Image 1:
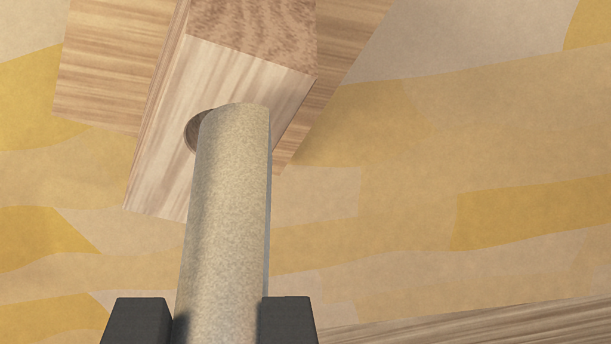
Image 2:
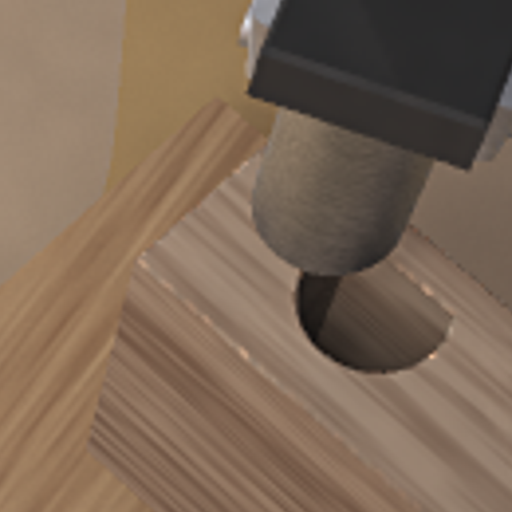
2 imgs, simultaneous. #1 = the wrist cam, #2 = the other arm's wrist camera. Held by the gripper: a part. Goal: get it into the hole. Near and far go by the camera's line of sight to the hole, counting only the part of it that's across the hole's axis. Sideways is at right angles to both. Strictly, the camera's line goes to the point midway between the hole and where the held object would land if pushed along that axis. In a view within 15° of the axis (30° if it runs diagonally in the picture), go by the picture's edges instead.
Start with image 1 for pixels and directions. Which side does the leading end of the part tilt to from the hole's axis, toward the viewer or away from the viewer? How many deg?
0°

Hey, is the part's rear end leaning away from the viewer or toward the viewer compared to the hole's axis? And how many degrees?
0°

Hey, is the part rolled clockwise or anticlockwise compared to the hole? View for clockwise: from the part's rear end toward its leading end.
anticlockwise

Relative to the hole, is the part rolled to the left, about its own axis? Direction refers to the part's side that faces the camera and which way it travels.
yes

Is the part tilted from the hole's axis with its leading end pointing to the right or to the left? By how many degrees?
0°

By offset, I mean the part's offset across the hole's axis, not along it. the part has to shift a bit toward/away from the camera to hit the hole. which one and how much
away, 9.8 mm

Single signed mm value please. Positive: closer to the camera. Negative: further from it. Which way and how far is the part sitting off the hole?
9.8
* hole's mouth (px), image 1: (227,138)
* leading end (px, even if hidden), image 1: (245,132)
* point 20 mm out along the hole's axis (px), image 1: (220,213)
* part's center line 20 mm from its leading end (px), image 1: (239,213)
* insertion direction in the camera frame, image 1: [-0.01, -0.77, 0.63]
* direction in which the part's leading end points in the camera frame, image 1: [-0.01, -0.77, 0.63]
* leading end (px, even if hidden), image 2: (328,209)
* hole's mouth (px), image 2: (375,301)
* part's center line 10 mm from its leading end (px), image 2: (347,158)
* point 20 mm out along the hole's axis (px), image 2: (418,203)
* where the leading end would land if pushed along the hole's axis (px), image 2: (316,241)
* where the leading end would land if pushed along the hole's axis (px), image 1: (247,109)

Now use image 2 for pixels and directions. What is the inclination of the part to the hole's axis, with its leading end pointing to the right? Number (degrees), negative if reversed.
0
